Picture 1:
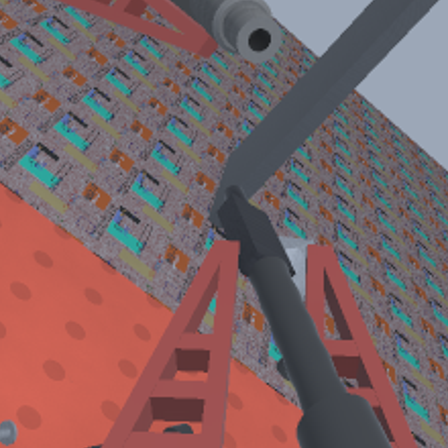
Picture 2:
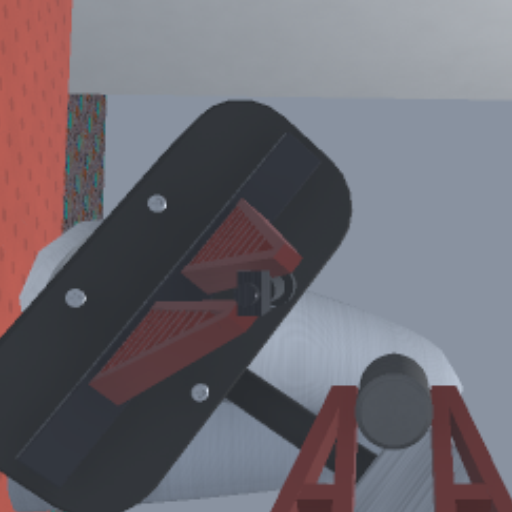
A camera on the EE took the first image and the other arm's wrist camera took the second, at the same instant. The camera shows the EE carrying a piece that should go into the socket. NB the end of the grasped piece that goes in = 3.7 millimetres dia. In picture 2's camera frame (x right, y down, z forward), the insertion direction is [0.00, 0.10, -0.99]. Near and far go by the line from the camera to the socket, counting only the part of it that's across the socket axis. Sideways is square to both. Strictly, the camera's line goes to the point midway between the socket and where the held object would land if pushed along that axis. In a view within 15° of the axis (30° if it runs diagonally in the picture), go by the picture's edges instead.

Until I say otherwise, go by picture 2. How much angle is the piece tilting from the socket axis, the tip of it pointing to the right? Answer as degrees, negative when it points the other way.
4
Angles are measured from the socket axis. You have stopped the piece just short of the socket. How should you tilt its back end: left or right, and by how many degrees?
Right, 4°
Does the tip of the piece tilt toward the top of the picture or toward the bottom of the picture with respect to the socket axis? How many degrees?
up, 4°
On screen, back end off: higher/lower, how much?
Lower, 4°
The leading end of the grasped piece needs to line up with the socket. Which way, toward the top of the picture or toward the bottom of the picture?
down
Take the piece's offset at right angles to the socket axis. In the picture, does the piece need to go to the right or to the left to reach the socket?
It needs to go to the right.
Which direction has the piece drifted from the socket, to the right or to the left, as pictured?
It has drifted to the left.
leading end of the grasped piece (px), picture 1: [233, 193]
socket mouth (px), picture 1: [259, 40]
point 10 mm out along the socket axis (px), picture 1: [281, 61]
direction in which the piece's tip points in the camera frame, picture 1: [-0.28, -0.46, 0.84]
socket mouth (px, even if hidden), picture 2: [394, 376]
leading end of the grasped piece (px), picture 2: [244, 295]
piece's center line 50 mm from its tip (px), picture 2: [270, 286]
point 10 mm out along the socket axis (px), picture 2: [394, 364]
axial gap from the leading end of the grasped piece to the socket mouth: 0.3 mm
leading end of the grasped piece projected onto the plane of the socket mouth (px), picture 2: [244, 295]
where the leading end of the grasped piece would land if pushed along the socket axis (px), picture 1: [233, 192]
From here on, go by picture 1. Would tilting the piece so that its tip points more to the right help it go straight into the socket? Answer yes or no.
no
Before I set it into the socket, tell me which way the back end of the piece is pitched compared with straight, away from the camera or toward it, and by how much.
Toward the camera by 3°
